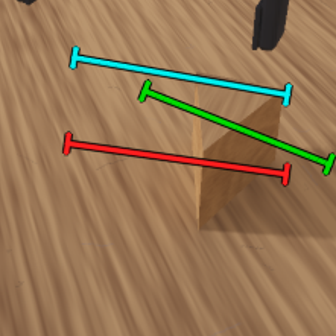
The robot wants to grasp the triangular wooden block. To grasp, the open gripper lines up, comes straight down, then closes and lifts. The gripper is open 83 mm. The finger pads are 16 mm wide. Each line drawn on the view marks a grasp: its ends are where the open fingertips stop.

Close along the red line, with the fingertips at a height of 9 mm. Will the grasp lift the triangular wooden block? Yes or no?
Yes
